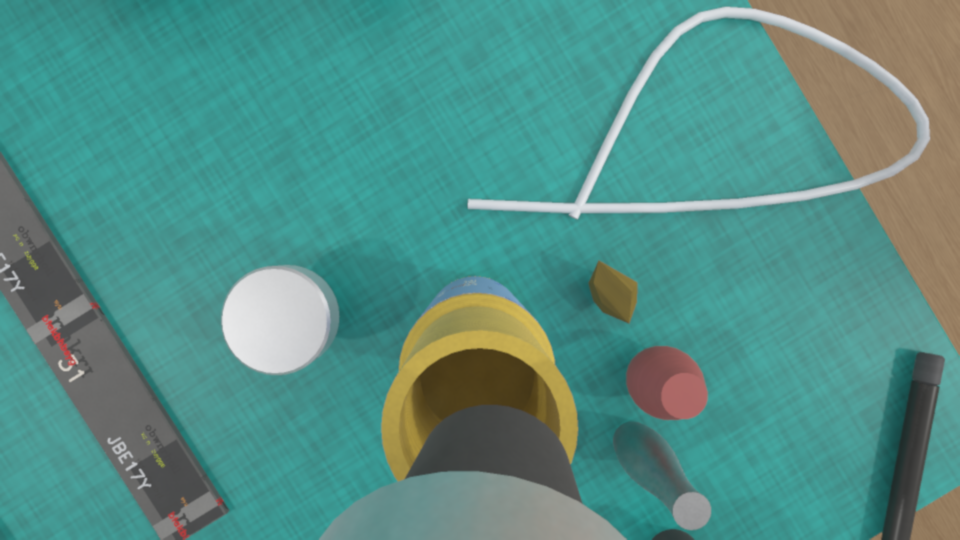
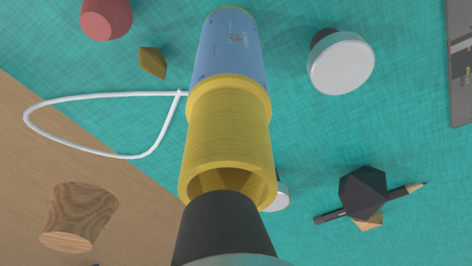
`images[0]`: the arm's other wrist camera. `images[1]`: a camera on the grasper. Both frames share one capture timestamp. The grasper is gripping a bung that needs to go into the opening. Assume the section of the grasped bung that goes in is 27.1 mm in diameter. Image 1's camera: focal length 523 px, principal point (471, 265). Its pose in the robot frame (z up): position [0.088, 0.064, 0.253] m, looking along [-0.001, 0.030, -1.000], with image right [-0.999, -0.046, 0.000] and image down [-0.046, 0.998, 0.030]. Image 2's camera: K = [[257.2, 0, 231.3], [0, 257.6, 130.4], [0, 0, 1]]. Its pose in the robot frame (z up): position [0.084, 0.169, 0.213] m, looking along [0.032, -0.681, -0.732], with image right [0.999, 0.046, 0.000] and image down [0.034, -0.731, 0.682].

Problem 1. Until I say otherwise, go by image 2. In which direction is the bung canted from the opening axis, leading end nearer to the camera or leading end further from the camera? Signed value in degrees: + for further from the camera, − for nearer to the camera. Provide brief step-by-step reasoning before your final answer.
If it were straight, the bung would be seen about 62° from end-on
It's seen about 48° from end-on
Its tail end leans 62 - 48 = 14° nearer to the camera, so its leading end points further from the camera
=> 14
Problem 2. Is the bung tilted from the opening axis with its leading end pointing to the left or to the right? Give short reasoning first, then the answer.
Leading end at (220, 218)
10 mm back along its center line: (222, 248)
If it were straight, that would be at (219, 253)
The difference has a component of 3.8 px to the right
At about 3.75 px/mm, that's 3.8 / 3.75 = 1.0 mm
Its tail end leans asin(1.0 / 10) = 6° that way, so its leading end points to the left
=> left
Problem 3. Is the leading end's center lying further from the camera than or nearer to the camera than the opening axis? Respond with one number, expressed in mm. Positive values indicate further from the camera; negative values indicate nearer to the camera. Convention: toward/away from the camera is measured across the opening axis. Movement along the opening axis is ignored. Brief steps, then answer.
Image 2: leading end at (220, 218), opening at (227, 193)
Image 1: leading end at (494, 472), opening at (479, 428)
Let g be the gap along the axis, d the offset away from image 2's camera, and s the offset to the right in image 2
s ≈ -2.1 mm
In image 2 it looks 7.4 mm out along the axis: 0.83 g + 0.55 d + 0.01 s = 7.4
In image 1 it looks 6.4 mm out along the axis: 0.33 g - 0.94 d - 0.07 s = 6.4
Solving: g = 10.8 mm, d = -2.9 mm
=> -2.9
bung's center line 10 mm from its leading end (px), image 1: (489, 521)
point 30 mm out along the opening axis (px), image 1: (483, 518)
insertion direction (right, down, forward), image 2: [0.00, -0.68, 0.73]
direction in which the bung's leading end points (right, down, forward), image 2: [-0.11, -0.49, 0.87]
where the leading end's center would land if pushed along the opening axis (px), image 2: (221, 188)
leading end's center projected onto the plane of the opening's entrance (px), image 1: (491, 445)
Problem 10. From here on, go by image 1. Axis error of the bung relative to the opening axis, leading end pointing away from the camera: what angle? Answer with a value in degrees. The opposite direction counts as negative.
-13
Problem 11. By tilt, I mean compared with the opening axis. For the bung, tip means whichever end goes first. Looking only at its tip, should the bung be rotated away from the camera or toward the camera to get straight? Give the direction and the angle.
Away from the camera, 13°
